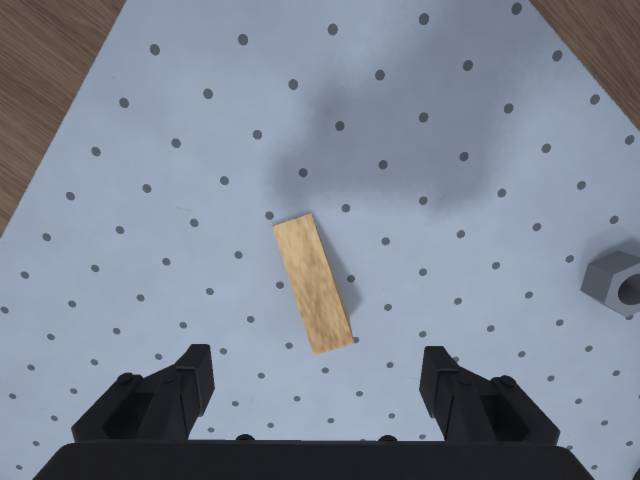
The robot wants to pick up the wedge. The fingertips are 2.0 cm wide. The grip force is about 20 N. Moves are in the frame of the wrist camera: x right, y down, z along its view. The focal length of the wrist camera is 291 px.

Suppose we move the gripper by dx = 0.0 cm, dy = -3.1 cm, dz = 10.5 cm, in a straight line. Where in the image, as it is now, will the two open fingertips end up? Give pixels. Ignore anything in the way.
(261, 268) and (374, 269)

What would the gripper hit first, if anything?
The table
